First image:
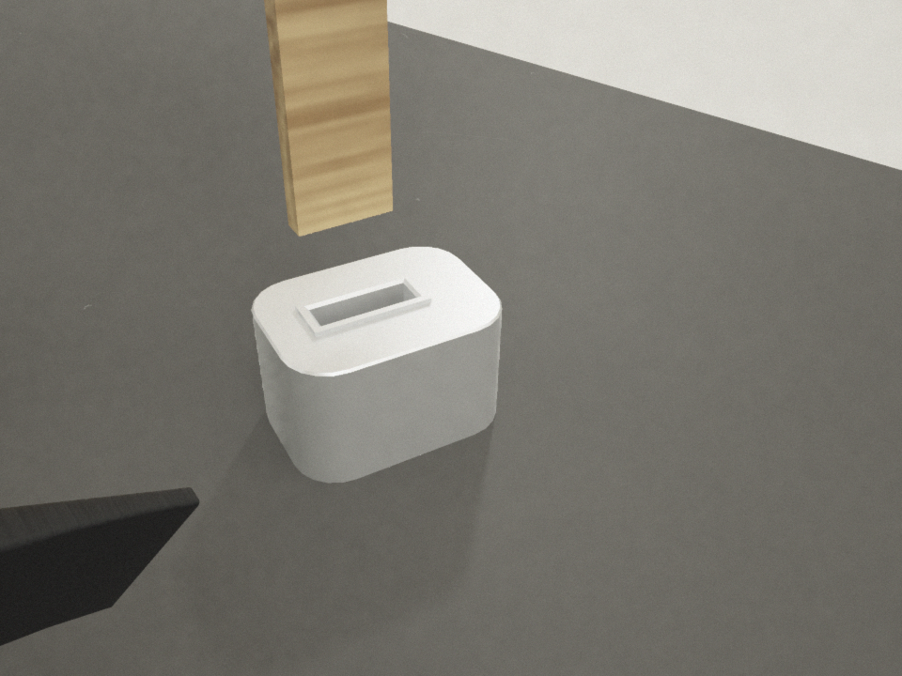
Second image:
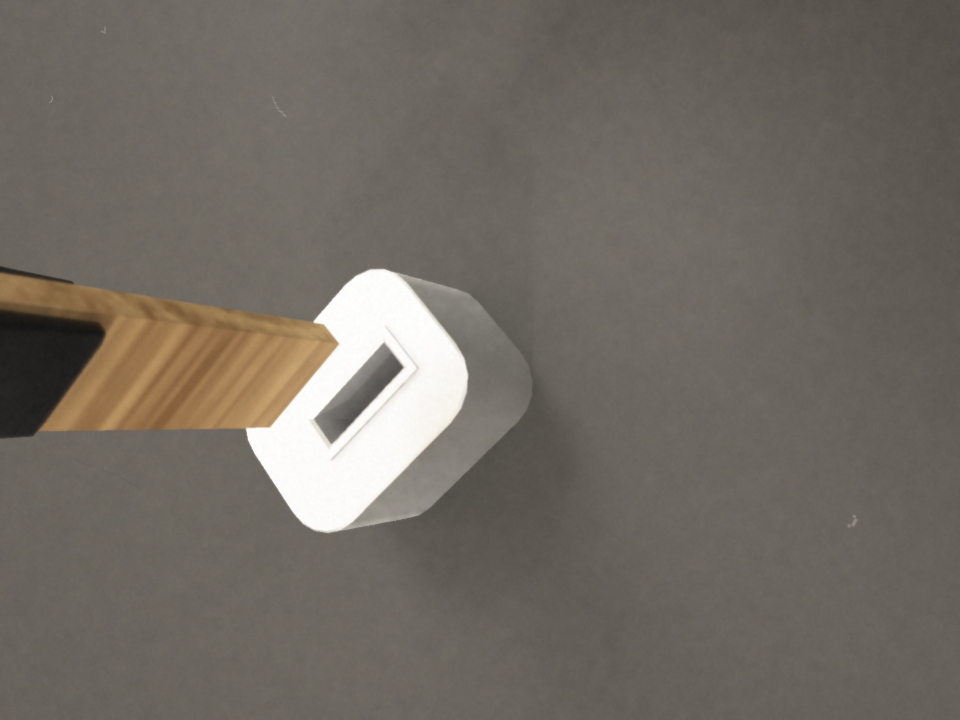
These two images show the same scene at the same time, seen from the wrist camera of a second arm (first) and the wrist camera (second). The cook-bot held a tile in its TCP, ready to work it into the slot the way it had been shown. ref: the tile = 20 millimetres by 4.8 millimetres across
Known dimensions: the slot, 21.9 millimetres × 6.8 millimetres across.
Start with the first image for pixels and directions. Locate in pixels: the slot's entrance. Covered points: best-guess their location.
(363, 301)
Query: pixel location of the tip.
(341, 218)
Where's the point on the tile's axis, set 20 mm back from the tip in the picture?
(334, 121)
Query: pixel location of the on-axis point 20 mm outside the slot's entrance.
(358, 217)
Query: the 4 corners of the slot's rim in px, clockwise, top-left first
(308, 307), (403, 280), (417, 295), (321, 324)
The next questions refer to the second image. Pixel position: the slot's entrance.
(355, 393)
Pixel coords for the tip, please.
(297, 376)
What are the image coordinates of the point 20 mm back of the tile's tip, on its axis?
(210, 370)
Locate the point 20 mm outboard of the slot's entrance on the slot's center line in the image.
(286, 390)
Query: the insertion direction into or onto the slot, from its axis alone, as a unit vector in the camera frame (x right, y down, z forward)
[0.46, 0.06, 0.89]
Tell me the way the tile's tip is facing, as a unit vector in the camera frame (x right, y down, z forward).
[0.46, 0.06, 0.89]
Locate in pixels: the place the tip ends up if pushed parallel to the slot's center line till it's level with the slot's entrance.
(367, 381)
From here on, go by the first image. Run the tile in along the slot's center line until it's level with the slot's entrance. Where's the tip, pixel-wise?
(347, 305)
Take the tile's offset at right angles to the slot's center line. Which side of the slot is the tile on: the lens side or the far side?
the lens side
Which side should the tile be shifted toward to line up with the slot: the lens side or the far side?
the far side
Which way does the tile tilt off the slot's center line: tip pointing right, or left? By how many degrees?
0°
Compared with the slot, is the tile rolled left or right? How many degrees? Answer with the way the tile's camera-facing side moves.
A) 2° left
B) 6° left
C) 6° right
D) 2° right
D
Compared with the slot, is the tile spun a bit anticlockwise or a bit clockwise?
anticlockwise
